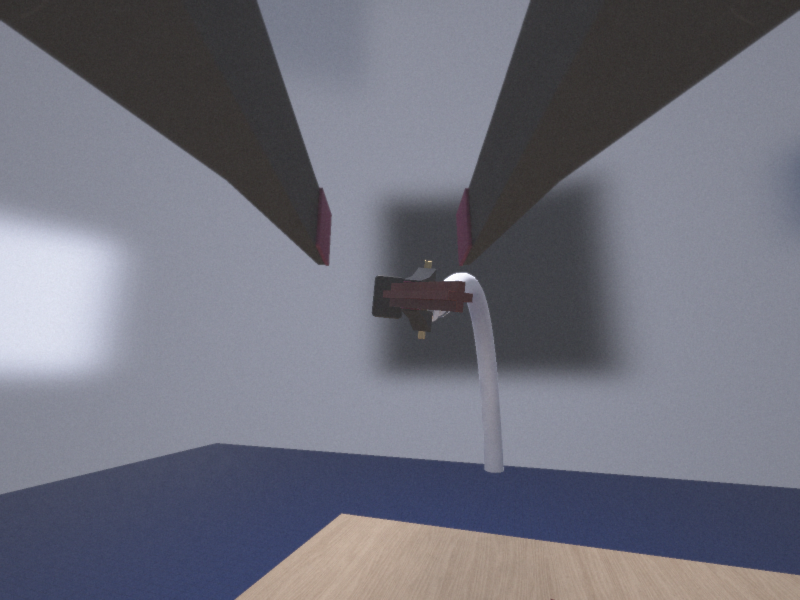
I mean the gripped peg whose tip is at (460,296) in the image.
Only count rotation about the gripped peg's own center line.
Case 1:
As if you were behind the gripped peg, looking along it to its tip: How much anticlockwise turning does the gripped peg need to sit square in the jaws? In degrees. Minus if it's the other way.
0
